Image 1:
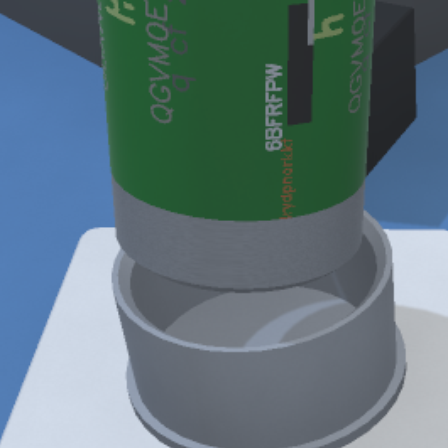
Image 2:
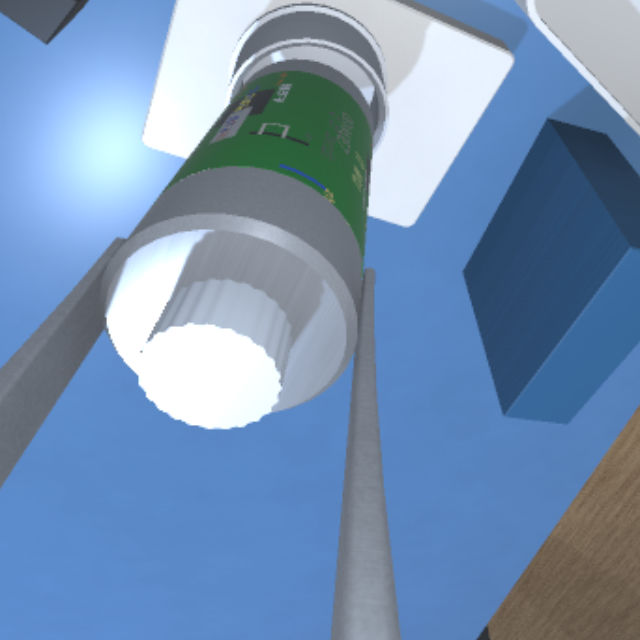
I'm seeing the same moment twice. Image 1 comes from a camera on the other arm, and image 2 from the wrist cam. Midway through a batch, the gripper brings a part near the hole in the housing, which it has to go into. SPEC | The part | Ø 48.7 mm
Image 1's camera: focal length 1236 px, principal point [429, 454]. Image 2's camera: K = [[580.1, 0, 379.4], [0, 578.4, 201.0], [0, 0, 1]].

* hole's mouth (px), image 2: [308, 116]
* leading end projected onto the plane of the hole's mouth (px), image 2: [303, 120]
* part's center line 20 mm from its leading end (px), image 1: [239, 143]
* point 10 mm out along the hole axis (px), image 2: [308, 131]
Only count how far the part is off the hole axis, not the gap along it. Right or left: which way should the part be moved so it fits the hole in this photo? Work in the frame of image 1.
right
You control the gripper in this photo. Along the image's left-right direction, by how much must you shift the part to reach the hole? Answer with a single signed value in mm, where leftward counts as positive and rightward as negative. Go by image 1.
-2 mm
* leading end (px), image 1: [240, 238]
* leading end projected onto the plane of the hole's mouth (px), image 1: [243, 258]
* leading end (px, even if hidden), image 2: [303, 127]
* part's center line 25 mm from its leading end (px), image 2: [292, 157]
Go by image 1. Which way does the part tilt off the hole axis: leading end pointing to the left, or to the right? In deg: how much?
left, 7°
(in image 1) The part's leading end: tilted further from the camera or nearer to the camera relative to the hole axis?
nearer
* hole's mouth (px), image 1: [253, 261]
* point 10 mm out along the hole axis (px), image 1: [247, 220]
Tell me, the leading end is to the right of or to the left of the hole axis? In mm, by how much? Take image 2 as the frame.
left, 2 mm
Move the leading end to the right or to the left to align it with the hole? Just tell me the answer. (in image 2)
right
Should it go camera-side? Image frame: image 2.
Yes.
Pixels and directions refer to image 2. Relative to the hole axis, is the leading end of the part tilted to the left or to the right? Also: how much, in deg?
right, 7°
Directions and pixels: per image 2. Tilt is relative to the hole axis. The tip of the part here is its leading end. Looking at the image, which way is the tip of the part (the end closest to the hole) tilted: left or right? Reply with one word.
right
